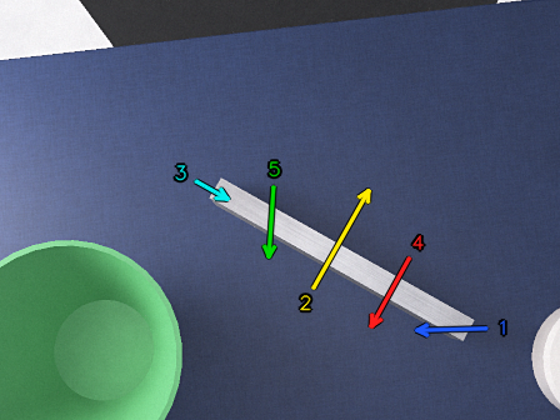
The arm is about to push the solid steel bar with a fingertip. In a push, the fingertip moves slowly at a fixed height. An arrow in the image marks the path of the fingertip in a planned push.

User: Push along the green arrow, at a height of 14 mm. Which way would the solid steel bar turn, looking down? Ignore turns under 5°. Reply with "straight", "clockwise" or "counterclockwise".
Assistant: counterclockwise
